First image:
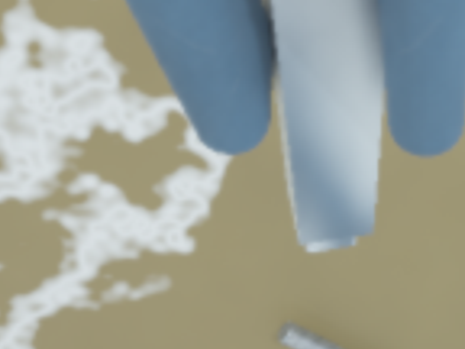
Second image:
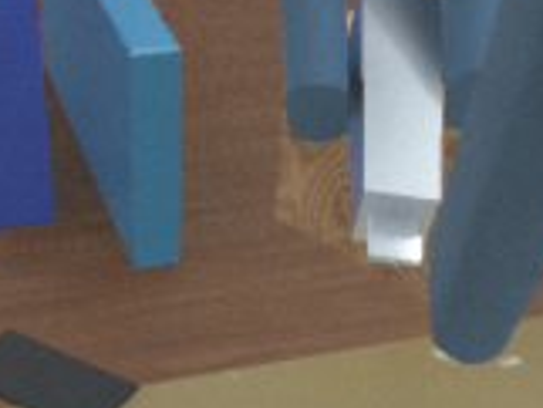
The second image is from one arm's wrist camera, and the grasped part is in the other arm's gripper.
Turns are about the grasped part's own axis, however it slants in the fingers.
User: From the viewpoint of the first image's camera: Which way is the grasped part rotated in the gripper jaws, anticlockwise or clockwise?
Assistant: Anticlockwise
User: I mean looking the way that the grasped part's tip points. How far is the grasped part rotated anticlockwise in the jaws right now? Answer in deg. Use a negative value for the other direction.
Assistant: 14
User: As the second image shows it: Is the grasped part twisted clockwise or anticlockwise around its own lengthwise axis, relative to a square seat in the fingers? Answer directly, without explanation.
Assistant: Clockwise
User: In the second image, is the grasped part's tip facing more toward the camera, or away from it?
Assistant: Toward
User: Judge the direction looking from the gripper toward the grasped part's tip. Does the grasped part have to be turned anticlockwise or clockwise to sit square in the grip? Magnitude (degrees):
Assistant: 14 degrees clockwise
